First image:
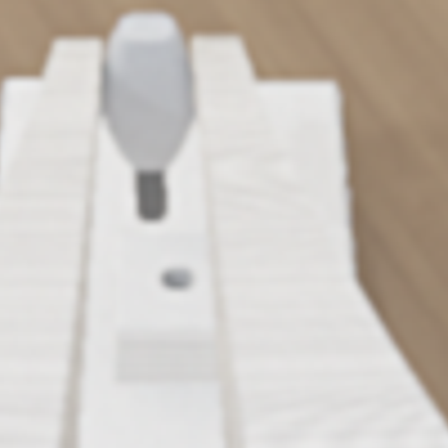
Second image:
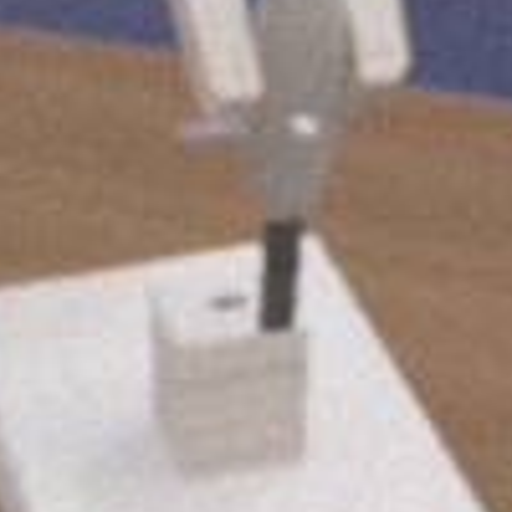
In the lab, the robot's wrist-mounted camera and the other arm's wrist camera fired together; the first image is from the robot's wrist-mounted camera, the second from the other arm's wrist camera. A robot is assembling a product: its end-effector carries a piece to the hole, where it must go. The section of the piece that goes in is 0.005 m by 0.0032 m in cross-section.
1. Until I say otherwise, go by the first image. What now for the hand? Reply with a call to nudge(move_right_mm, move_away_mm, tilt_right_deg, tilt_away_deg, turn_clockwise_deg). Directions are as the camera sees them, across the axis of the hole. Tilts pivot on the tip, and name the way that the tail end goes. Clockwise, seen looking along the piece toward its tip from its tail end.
nudge(4.6, -8.9, 3, 0, 0)

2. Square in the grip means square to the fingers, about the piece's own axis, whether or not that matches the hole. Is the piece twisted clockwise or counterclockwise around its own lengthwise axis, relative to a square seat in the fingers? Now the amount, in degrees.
Unclear from this view: somewhere between 12 degrees clockwise and 22 degrees counterclockwise. A closer look or another angle would help.

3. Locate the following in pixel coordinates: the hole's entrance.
(177, 278)

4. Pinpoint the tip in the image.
(151, 213)

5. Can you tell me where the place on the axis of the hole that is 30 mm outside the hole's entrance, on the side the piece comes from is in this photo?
(190, 174)

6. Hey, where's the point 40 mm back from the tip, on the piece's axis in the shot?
(147, 57)

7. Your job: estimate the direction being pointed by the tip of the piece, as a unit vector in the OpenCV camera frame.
[0.02, 0.63, 0.77]

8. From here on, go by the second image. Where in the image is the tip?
(276, 324)

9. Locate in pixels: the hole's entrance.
(227, 302)

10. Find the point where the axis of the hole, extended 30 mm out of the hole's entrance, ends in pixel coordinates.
(225, 85)

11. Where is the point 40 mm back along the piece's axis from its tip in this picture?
(298, 15)

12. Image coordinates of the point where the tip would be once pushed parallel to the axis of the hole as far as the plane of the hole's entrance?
(276, 338)

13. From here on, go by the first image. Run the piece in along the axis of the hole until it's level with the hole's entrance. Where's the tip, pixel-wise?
(151, 220)
